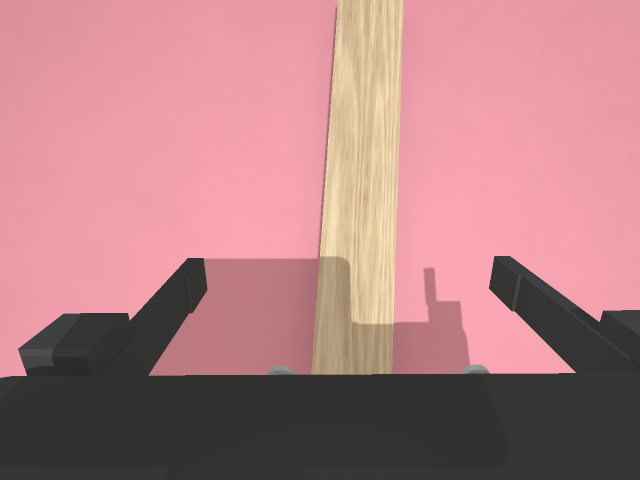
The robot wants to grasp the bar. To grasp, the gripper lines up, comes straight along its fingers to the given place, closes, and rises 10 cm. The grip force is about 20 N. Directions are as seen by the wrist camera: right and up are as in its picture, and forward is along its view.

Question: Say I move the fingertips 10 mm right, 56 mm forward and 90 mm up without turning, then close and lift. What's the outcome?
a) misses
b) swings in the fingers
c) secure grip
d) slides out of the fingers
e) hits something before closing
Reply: a

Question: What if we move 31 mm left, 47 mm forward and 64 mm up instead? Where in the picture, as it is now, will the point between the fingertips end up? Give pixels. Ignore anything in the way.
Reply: (277, 133)

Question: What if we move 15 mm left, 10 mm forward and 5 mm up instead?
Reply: (307, 257)

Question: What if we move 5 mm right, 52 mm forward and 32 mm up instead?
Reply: (350, 199)

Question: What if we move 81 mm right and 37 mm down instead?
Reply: (574, 375)
